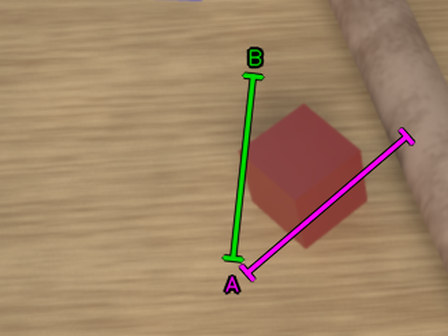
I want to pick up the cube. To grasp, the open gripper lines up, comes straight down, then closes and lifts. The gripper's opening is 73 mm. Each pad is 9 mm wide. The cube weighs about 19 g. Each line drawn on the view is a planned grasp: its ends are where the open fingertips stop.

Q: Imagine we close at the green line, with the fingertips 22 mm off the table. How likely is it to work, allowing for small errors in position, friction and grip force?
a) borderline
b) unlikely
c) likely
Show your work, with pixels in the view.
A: Open fingertips: (253, 76) and (233, 258)
Way in: clear.
The fingers overlap it by 6 mm from their tips.
They meet a corner or a slope.
That's too steep for friction to hold.
Answer: b
